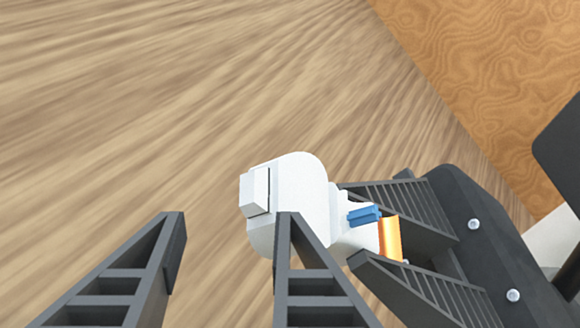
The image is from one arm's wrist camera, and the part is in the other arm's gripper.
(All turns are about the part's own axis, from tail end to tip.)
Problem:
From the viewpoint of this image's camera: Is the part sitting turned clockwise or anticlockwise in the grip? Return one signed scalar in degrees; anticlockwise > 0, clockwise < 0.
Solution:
-19
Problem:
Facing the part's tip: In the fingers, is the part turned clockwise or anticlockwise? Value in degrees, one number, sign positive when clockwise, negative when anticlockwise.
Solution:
19
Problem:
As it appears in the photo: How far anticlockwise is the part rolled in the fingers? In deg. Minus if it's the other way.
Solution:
-19
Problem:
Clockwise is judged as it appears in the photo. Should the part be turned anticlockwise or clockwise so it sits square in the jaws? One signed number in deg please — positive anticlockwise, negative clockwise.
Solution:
19
